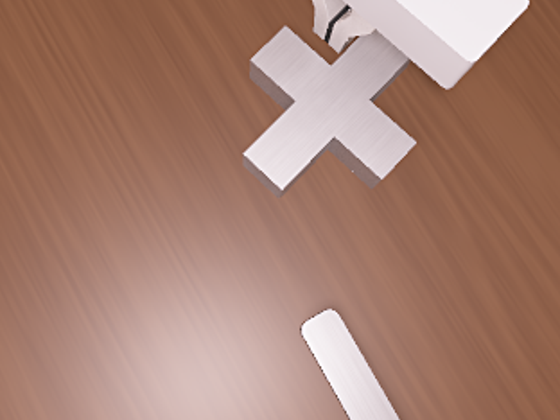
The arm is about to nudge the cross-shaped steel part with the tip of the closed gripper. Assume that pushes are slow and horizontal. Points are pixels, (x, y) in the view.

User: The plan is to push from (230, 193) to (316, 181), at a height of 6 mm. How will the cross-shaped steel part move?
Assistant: It slides, and turns counterclockwise by about 20° (seen from above).
